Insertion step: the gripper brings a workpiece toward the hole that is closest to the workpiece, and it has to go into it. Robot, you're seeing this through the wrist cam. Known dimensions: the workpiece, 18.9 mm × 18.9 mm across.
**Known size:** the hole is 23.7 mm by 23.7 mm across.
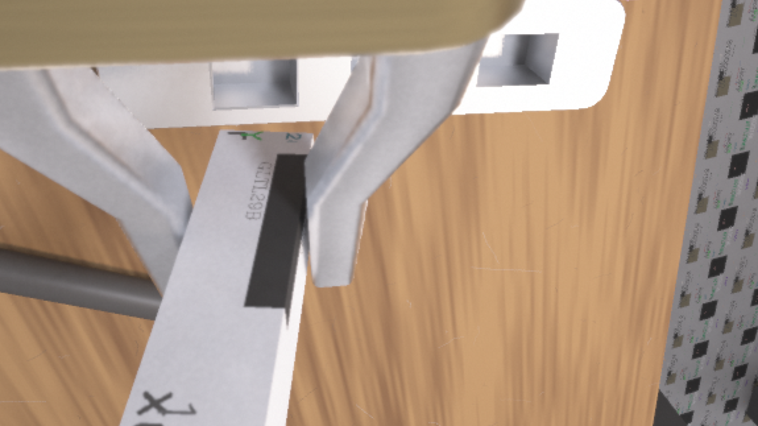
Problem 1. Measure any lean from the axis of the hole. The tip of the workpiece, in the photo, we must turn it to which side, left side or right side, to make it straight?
left

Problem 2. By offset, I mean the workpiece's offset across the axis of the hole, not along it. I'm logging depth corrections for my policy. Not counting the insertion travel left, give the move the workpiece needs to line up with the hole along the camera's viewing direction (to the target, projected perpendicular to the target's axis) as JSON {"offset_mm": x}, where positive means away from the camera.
{"offset_mm": -2}

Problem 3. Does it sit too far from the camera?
Yes.

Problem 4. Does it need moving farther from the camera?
No.

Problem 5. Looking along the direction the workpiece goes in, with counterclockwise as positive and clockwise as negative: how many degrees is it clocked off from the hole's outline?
3°

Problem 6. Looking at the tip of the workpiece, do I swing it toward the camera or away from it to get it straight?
Away

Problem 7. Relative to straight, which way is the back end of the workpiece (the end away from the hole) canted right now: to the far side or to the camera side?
Far side
